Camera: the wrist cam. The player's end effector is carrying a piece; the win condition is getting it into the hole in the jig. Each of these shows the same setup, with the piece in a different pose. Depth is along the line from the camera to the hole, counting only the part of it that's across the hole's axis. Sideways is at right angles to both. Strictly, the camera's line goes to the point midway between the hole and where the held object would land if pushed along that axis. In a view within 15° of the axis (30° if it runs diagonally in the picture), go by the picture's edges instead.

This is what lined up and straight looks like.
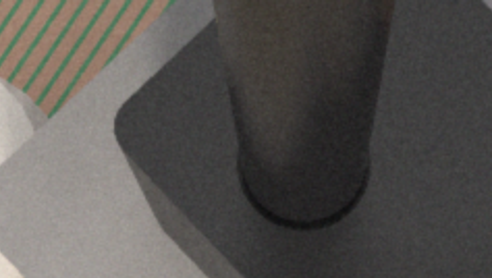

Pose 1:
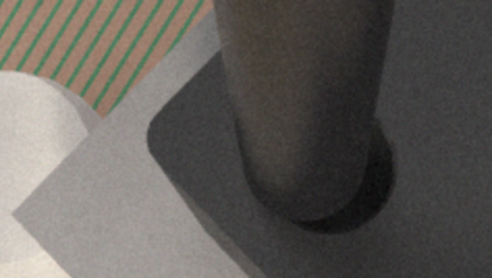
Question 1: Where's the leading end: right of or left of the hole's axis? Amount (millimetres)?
6.5 mm left
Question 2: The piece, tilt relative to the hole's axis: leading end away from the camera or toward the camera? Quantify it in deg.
0°
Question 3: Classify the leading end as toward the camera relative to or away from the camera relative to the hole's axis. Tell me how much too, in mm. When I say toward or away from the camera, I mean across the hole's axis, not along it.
1.7 mm away

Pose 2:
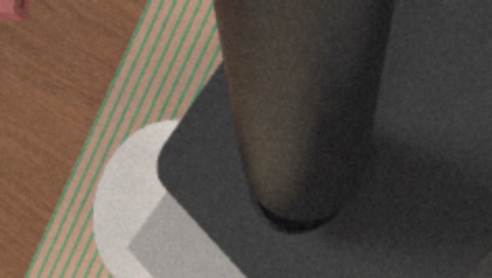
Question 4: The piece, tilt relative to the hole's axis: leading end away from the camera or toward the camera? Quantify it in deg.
23° away
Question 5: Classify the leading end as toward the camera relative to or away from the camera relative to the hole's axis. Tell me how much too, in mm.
5.9 mm toward

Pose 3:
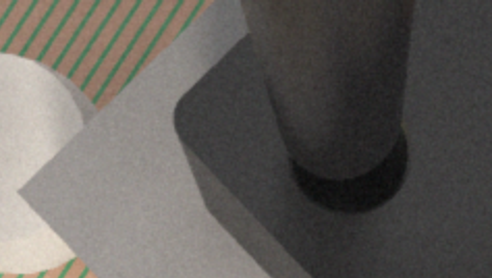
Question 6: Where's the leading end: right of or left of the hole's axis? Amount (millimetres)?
3.4 mm left
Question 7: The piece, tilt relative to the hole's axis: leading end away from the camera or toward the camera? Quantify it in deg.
4° away
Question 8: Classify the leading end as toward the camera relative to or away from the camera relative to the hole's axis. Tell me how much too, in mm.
1.5 mm away
